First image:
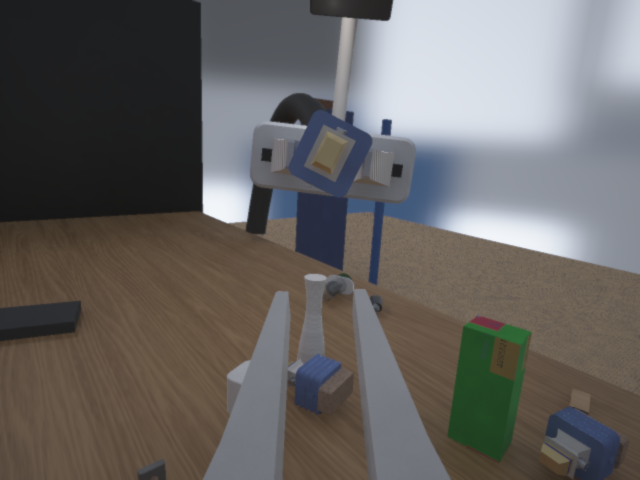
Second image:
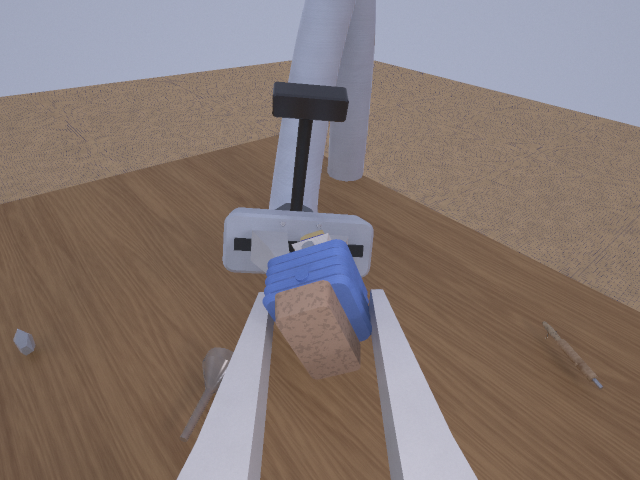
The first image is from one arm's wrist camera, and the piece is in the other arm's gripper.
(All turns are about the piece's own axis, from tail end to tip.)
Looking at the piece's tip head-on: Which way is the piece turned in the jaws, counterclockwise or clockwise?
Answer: clockwise
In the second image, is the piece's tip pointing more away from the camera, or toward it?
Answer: away
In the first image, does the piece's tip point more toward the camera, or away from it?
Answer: toward
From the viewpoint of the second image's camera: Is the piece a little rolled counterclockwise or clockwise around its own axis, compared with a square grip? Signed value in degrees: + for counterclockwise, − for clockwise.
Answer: +19.7
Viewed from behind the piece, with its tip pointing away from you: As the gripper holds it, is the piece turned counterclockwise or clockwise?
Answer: counterclockwise
